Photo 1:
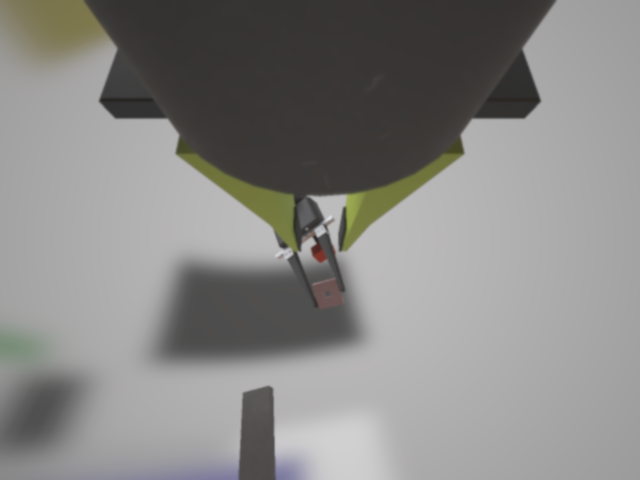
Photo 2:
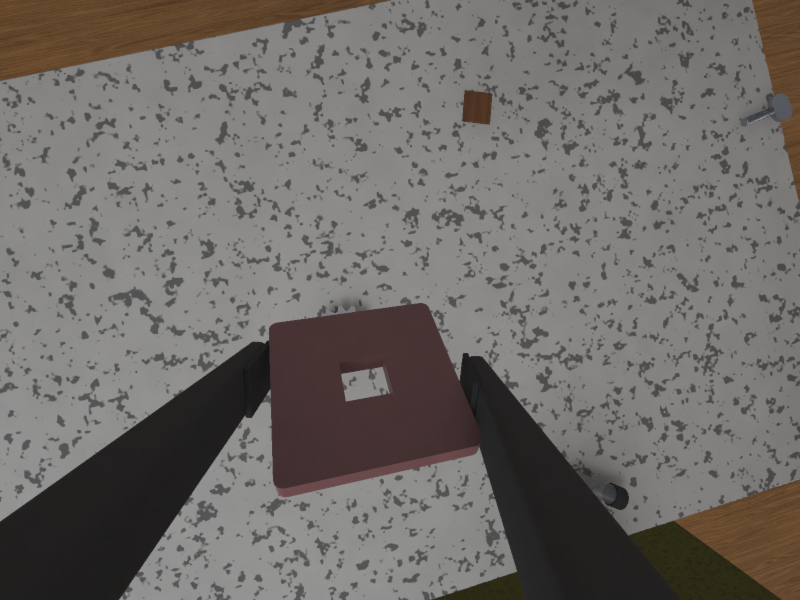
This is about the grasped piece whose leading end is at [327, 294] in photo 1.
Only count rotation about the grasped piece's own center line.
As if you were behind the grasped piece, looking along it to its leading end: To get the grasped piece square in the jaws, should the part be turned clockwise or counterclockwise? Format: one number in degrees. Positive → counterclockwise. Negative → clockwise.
-16
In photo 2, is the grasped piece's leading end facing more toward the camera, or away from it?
Away
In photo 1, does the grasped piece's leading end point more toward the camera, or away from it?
Toward
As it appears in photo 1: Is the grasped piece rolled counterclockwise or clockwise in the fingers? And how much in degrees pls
Clockwise, 16°
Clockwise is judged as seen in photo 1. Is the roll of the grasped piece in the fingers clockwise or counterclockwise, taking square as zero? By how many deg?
Clockwise, 16°
